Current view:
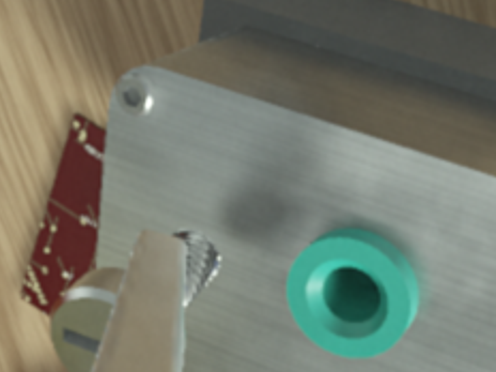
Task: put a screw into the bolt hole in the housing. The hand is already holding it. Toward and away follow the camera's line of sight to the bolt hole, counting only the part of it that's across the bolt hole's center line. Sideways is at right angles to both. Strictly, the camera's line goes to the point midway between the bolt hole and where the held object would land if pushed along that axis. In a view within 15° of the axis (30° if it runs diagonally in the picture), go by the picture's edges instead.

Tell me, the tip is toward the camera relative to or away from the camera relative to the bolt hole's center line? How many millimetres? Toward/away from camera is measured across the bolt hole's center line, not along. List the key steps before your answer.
Tip at [194, 254], bolt hole at [346, 299]
Gap along the axis ≈ 4.8 mm
Pushed straight in, it lands at [207, 244]
Its miss has a component of 63.5 px away from the camera
Scale that way ≈ 4.93 px/mm
Offset = 63.5 / 4.93 = 12.9 mm
So: Away, 12.9 mm
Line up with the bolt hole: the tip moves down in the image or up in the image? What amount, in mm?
Down, 23.0 mm
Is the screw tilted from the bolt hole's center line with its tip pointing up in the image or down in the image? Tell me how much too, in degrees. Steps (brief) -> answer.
Tip at [194, 254]
10 mm back along its center line: [167, 282]
If it were straight, that would be at [164, 277]
The difference has a component of 5.4 px down in the image
At about 6.31 px/mm, that's 5.4 / 6.31 = 0.9 mm
Its tail end leans asin(0.9 / 10) = 5° that way, so its tip points up in the image
So: Up, 5°
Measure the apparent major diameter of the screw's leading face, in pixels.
57 px
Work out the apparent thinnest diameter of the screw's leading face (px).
44 px
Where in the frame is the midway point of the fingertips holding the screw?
[142, 306]
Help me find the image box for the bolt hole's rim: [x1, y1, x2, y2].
[317, 270, 376, 328]
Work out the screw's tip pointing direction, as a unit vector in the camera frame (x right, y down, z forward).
[0.34, -0.52, 0.78]
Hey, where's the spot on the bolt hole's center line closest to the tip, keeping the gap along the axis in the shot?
[336, 311]
